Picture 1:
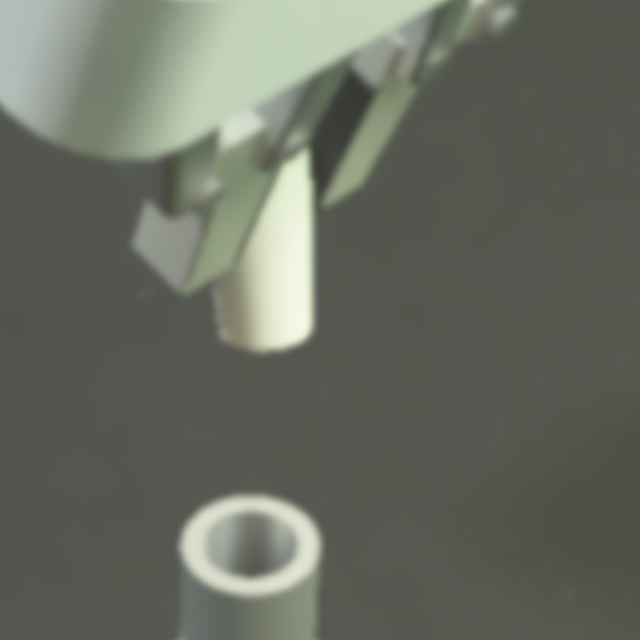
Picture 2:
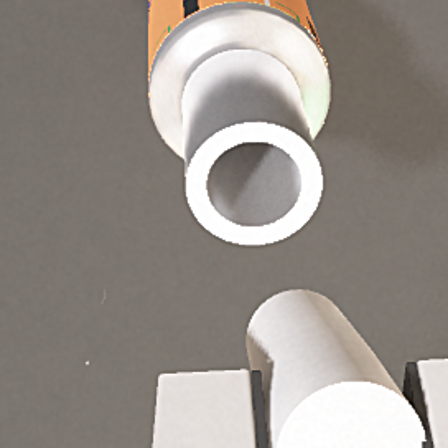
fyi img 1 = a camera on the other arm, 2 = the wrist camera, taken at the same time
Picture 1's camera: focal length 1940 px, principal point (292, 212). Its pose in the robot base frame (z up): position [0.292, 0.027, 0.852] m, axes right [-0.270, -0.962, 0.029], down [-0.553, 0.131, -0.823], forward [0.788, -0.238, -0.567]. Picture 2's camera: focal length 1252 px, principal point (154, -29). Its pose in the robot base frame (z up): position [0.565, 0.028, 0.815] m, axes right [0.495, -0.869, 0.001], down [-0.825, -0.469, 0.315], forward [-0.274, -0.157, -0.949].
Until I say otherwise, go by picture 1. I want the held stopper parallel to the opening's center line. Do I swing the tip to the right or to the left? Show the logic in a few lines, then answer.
Tip at (265, 328)
10 mm back along its center line: (260, 263)
If it were straight, that would be at (266, 270)
The difference has a component of 6.5 px to the left
At about 7.34 px/mm, that's 6.5 / 7.34 = 0.9 mm
Its rear end leans asin(0.9 / 10) = 5° that way, so its tip points to the right
Final answer: Left
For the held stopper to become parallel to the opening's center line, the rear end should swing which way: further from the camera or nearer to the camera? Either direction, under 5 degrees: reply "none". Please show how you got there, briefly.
If it were straight, the held stopper would be seen about 52° from end-on
It's seen about 64° from end-on
Its rear end leans 64 - 52 = 12° further from the camera, so its tip points nearer to the camera
Final answer: Nearer
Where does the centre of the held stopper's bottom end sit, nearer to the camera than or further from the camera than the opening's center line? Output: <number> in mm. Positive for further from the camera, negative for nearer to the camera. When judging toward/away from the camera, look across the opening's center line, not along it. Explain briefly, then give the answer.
Picture 1: tip at (265, 328), opening at (250, 544)
Picture 2: tip at (296, 339), opening at (254, 184)
Let g be the gap along the axis, d the offset away from picture 1's camera, and s the offset to the right in picture 1
s ≈ 1.3 mm
In picture 1 it looks 29.5 mm out along the axis: 0.72 g + 0.7 d = 29.5
In picture 2 it looks 18.8 mm out along the axis: 0.47 g - 0.51 d + 0.72 s = 18.8
Solving: g = 39.6 mm, d = 1.4 mm
Final answer: 1.4
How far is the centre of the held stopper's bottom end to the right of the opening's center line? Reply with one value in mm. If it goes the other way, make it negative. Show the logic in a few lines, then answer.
Tip at (265, 328), opening at (250, 544)
Gap along the axis ≈ 39.5 mm
Pushed straight in, it lands at (259, 536)
Its miss has a component of 8.7 px to the right
Scale that way ≈ 6.67 px/mm
Offset = 8.7 / 6.67 = 1.3 mm
Final answer: 1.3
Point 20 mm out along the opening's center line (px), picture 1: (253, 443)
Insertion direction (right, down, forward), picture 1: [-0.03, 0.82, 0.57]
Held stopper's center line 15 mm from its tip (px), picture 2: (323, 395)
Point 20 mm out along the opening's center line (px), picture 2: (265, 255)
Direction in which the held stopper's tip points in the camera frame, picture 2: [-0.08, -0.12, 0.99]
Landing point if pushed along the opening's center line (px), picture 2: (268, 182)
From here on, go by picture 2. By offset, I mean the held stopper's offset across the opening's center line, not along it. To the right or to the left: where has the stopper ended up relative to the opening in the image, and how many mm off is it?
To the right, 2.2 mm
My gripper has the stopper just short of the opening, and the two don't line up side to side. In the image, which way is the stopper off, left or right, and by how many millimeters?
Right, 2.2 mm
